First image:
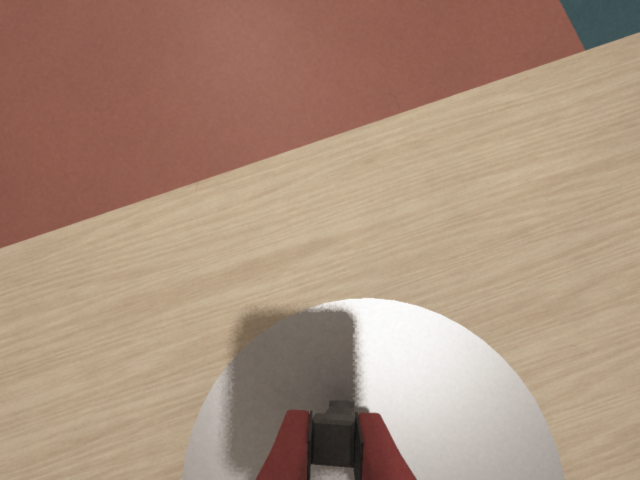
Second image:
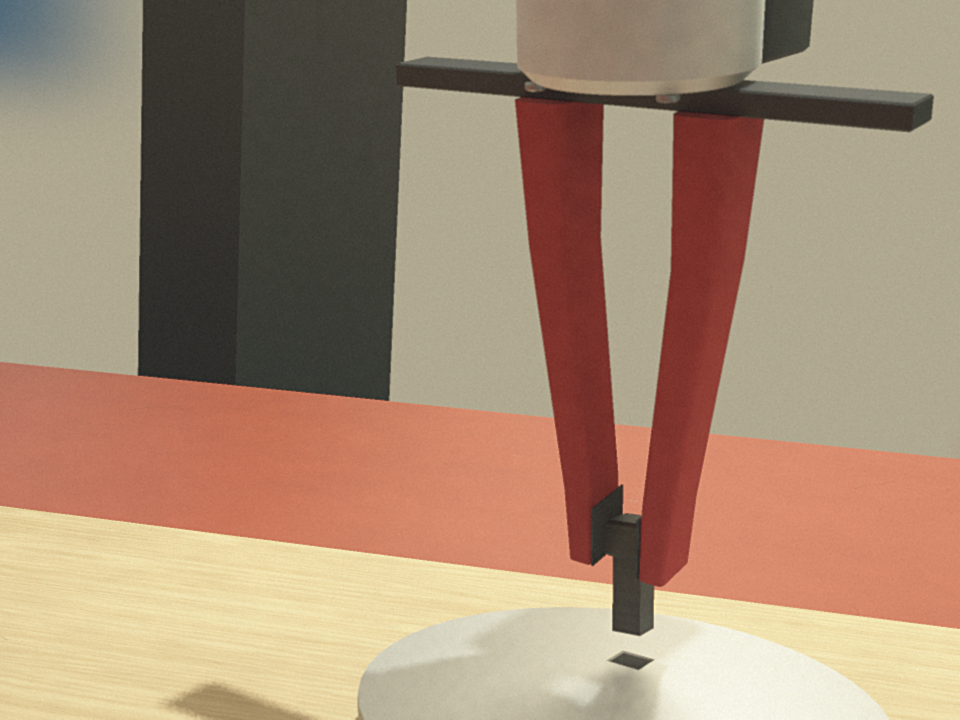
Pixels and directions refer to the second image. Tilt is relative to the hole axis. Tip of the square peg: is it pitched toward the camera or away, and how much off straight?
Toward, 3°

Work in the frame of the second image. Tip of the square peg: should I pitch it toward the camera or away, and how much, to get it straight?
Away, 3°

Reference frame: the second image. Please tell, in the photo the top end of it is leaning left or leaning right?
left

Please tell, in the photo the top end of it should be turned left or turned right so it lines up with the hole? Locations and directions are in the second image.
right

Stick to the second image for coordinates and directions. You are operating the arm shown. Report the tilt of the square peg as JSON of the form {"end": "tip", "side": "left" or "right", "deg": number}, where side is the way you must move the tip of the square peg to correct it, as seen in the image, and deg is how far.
{"end": "tip", "side": "left", "deg": 4}
